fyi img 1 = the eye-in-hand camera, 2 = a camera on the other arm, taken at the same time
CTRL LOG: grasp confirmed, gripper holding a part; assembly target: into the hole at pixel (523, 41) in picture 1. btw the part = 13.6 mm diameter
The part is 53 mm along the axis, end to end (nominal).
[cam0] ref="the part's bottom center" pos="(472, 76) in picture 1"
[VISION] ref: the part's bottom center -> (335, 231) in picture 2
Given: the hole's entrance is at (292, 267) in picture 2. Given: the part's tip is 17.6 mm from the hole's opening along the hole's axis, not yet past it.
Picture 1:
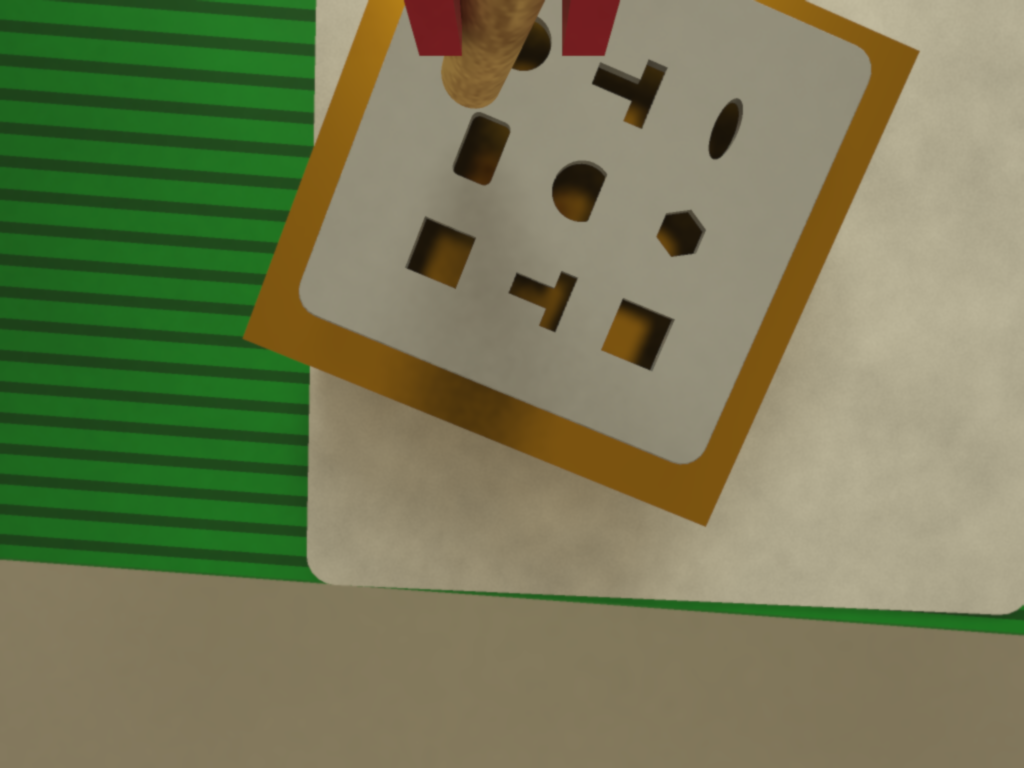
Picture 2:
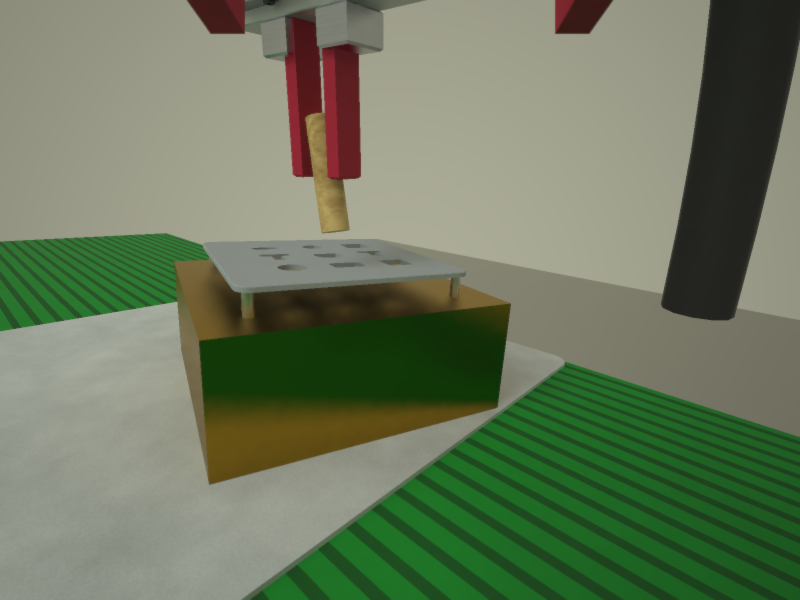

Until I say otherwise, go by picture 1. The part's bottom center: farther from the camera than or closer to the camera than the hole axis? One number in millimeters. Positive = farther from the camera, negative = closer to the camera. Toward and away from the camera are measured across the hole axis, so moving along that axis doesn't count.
-16
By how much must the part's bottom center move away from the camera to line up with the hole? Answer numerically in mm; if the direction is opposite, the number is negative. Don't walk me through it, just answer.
16
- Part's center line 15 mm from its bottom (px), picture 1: (484, 40)
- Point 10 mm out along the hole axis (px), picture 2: (292, 246)
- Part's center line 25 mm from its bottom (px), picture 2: (328, 178)
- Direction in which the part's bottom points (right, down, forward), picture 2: [0.12, 0.99, 0.11]
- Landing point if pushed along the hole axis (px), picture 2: (335, 267)
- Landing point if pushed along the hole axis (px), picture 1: (477, 110)
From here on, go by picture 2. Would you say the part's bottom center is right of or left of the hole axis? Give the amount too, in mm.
20 mm right
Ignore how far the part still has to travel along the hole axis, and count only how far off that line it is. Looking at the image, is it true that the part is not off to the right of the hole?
No
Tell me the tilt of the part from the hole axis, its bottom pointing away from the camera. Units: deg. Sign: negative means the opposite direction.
-11
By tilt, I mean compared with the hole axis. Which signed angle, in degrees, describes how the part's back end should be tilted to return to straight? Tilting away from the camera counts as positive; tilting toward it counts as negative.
-11°
